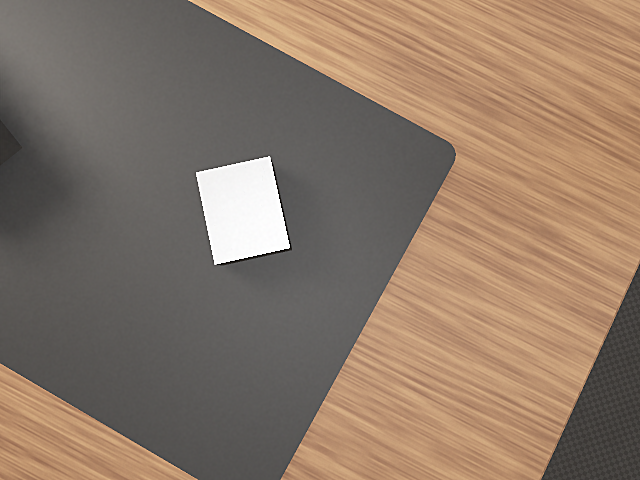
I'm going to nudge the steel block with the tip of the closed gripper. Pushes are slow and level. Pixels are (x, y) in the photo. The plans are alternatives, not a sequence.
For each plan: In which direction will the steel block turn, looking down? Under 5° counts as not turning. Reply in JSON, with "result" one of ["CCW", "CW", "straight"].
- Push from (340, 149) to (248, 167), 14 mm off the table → {"result": "CCW"}
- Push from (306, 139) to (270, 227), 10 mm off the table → {"result": "CW"}
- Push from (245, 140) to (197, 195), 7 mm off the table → {"result": "CCW"}
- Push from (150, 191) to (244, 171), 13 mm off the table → {"result": "CW"}
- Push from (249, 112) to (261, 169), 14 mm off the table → {"result": "CW"}
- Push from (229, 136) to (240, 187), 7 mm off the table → {"result": "straight"}
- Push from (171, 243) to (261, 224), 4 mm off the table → {"result": "CCW"}
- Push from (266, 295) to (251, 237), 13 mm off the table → {"result": "straight"}
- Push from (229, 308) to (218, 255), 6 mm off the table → {"result": "CW"}
